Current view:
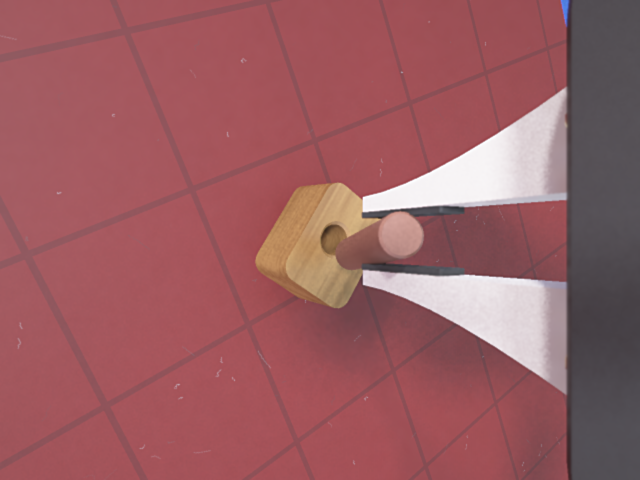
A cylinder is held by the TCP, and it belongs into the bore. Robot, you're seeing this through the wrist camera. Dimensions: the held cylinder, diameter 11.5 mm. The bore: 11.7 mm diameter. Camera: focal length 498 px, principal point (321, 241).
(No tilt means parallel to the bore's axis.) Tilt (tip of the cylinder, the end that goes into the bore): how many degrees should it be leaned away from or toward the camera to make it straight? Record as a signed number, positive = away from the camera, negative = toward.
-23°
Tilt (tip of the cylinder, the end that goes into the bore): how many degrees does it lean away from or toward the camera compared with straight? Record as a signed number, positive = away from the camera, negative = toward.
23°
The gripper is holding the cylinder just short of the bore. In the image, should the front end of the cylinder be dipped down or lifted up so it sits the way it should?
up
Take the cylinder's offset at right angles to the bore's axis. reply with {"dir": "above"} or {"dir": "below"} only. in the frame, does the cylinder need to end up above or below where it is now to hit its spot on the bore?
{"dir": "above"}
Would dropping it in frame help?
No
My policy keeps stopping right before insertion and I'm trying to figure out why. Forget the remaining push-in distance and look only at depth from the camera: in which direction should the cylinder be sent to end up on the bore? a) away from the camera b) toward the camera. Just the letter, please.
a
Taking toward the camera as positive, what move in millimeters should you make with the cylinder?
-1 mm
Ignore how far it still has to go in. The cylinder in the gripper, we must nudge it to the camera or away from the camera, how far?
Away from the camera, 1 mm.
